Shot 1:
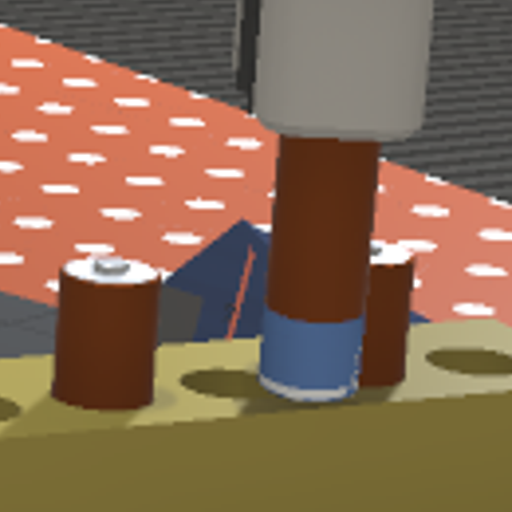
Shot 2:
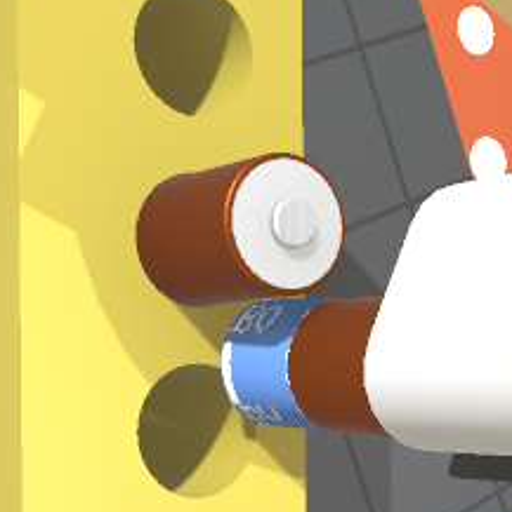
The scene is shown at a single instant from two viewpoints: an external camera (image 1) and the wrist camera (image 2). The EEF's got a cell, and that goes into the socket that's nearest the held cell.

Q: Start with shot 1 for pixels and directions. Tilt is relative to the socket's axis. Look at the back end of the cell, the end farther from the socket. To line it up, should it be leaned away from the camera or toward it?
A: Away

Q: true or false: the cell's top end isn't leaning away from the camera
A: true

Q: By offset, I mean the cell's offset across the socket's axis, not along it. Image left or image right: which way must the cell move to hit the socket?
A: Image left

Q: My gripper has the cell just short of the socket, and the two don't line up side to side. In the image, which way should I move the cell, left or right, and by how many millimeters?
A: Left, 10.9 mm

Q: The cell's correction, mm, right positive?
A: -10.9 mm

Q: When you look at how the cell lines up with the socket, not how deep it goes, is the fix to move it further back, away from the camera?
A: Yes

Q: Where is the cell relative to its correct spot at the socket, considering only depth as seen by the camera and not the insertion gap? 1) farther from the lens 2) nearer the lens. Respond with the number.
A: 2
